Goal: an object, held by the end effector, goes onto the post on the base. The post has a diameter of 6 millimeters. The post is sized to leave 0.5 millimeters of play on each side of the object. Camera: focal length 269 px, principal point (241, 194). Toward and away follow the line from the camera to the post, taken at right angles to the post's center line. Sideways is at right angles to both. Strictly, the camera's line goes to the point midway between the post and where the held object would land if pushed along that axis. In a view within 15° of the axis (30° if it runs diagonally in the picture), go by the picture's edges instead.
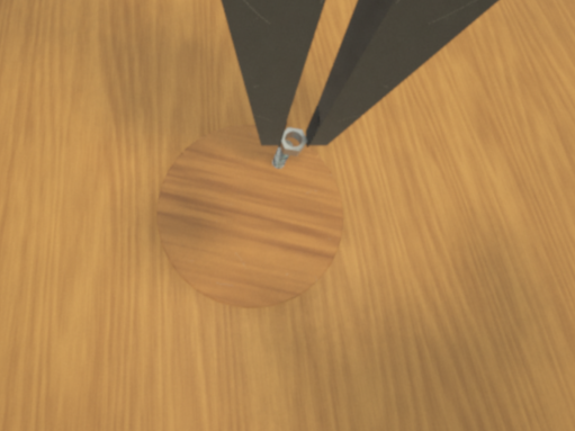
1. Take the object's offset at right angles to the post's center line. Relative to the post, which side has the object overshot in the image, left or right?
Right

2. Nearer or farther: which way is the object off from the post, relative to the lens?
Farther

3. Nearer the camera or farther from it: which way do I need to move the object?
Nearer the camera.
